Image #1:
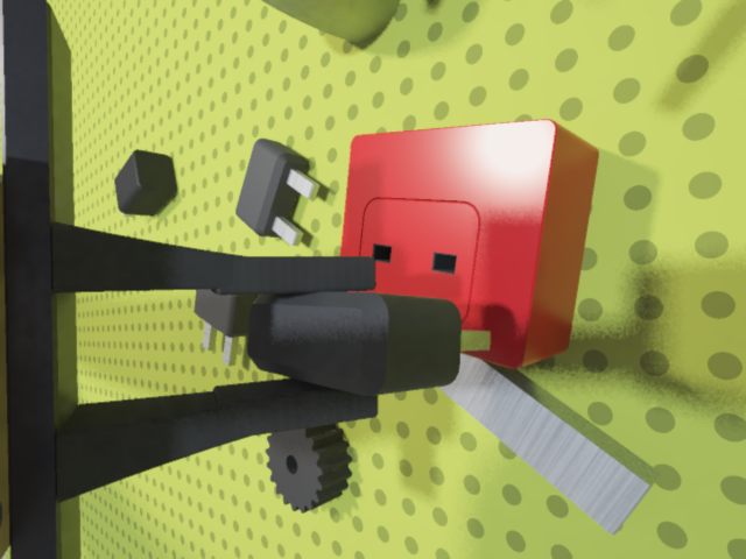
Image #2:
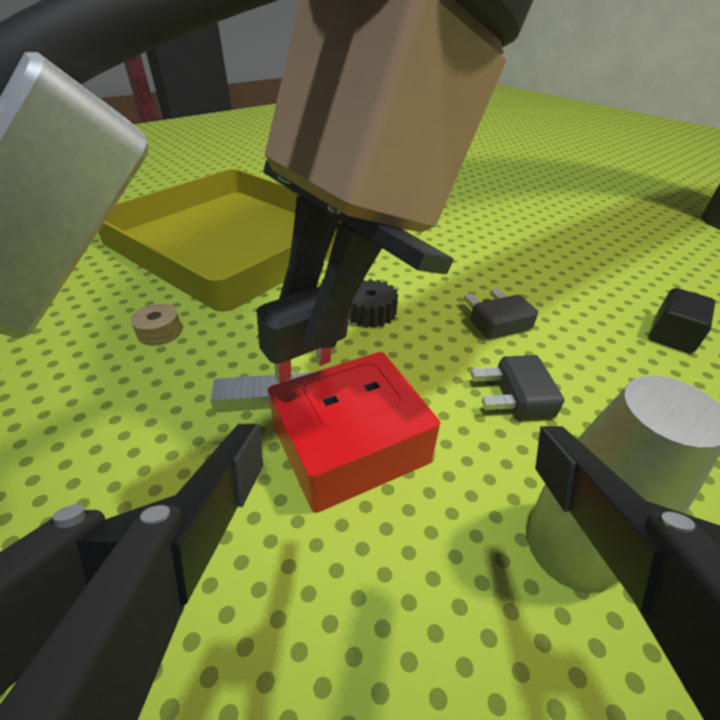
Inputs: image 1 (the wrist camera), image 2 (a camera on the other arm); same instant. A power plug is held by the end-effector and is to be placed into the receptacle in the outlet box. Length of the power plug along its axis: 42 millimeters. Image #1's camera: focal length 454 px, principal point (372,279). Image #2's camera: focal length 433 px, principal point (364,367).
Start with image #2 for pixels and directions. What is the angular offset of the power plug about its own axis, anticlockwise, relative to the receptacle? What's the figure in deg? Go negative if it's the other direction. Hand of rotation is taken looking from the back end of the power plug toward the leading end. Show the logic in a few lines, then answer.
Across its leading end, its midline runs from (277,381) to (328,360)
Matched to the receptacle, that would run from (275,378) to (330,363)
So it's rolled about 10° anticlockwise
=> +10
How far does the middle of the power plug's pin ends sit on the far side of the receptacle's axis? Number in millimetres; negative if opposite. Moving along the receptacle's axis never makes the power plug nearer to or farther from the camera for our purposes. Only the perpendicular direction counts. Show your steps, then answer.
Image #2: leading end at (303,370), receptacle at (351,393)
Image #1: leading end at (439,335), receptacle at (410,257)
Let g be the gap along the axis, d the offset away from image #2's camera, and s the offset to the right in image #2
s ≈ -22.4 mm
In image #2 it looks 10.9 mm out along the axis: 0.7 g + 0.71 d + 0.06 s = 10.9
In image #1 it looks 18.7 mm across the axis (down is positive): 0.89 d - 0.45 s = 18.7
Solving: g = 7.7 mm, d = 9.7 mm
=> +9.7
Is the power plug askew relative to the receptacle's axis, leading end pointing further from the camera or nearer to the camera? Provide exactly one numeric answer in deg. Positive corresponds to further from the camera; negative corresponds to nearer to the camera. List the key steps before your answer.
If it were straight, the power plug would be seen about 48° from end-on
It's seen about 44° from end-on
Its back end leans 48 - 44 = 4° nearer to the camera, so its leading end points further from the camera
=> +4
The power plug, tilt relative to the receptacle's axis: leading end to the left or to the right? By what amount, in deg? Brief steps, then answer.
Leading end at (303,370)
30 mm back along its center line: (304,322)
If it were straight, that would be at (298,319)
The difference has a component of 6.1 px to the right
At about 2.33 px/mm, that's 6.1 / 2.33 = 2.6 mm
Its back end leans asin(2.6 / 30) = 5° that way, so its leading end points to the left
=> left, 5 degrees
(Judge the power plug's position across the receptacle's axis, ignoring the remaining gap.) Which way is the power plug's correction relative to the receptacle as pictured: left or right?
Right
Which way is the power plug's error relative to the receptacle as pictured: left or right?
Left
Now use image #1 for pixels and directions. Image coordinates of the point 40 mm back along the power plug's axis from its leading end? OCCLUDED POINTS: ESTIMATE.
(306,336)
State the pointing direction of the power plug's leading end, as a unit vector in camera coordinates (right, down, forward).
[0.71, 0.08, 0.70]
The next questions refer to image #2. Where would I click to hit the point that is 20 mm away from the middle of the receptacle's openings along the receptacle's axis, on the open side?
(351,362)
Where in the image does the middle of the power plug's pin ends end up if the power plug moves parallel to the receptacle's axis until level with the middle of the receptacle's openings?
(304,381)
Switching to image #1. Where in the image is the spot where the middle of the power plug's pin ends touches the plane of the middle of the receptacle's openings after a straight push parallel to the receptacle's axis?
(456,332)
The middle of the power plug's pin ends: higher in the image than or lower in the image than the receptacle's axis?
lower
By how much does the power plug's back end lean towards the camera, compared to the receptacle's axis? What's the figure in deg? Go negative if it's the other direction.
-2
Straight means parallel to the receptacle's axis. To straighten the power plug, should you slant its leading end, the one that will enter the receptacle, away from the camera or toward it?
away
